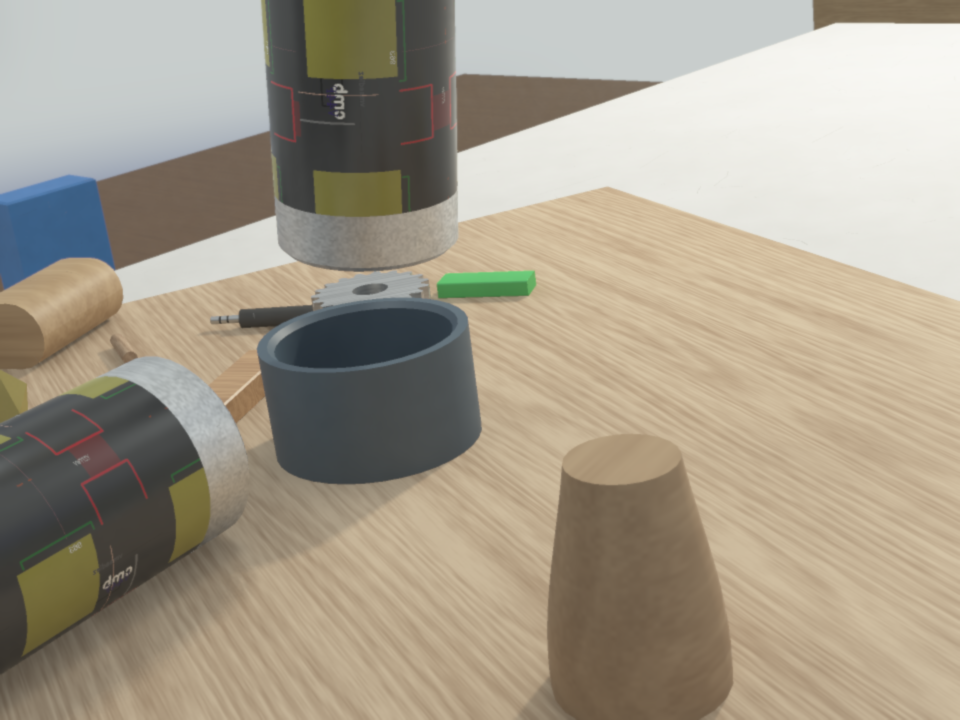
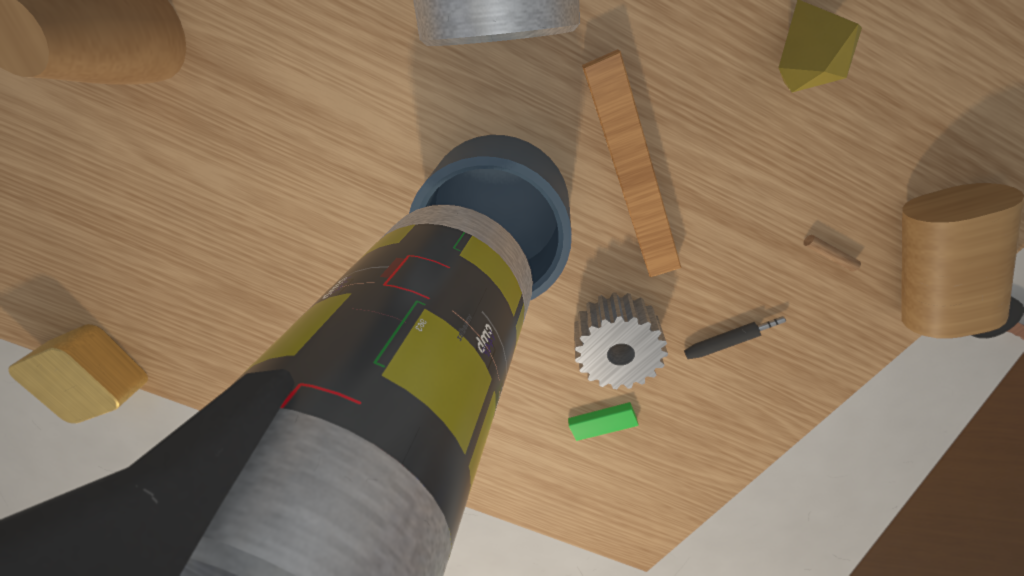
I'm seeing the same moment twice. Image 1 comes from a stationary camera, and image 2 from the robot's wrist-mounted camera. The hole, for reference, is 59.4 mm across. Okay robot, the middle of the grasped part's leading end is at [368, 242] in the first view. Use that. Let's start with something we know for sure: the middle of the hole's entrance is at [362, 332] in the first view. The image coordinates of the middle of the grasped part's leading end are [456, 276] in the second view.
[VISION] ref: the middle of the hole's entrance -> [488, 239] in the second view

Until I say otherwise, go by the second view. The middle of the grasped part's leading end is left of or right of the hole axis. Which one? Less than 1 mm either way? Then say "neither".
left

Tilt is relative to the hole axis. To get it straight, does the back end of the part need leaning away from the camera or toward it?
Toward the camera

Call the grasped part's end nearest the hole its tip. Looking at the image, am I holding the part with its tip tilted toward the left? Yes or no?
No

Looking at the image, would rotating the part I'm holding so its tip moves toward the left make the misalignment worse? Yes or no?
No

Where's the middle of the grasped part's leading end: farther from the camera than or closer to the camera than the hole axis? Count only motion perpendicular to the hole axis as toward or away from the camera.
farther

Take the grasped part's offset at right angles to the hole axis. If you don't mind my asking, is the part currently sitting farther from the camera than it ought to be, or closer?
farther
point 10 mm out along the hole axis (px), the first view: [358, 304]
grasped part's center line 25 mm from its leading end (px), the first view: [365, 166]
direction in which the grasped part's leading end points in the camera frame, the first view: [0.01, 0.91, 0.41]
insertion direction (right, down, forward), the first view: [0.12, 0.93, 0.35]
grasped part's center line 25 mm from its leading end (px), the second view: [434, 313]
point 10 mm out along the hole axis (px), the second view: [485, 249]
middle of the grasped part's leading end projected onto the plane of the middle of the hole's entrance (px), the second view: [469, 241]
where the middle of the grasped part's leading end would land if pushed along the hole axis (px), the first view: [382, 334]

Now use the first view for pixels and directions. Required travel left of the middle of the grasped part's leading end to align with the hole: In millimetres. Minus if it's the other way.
+6

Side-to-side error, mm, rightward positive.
6 mm
